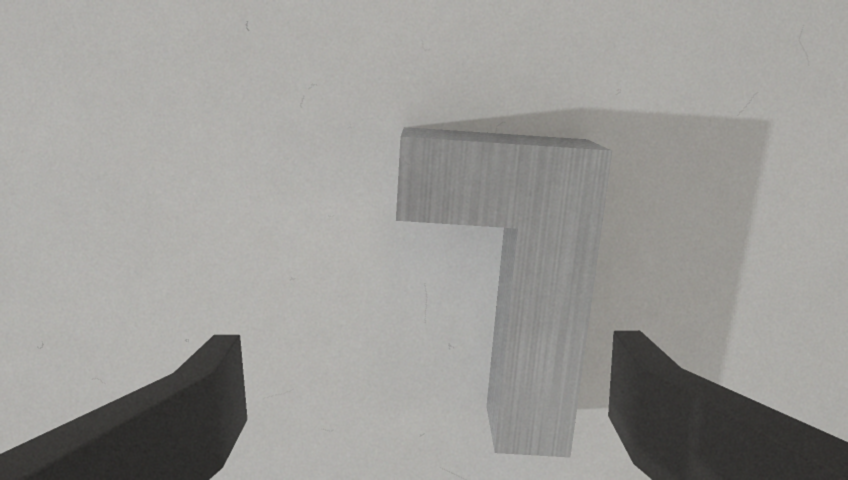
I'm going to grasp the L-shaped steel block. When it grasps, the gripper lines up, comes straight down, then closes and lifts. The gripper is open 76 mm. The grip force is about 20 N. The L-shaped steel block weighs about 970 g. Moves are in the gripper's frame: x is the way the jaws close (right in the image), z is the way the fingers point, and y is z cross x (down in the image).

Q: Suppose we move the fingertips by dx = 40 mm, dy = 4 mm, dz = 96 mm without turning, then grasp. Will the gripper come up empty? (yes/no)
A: no
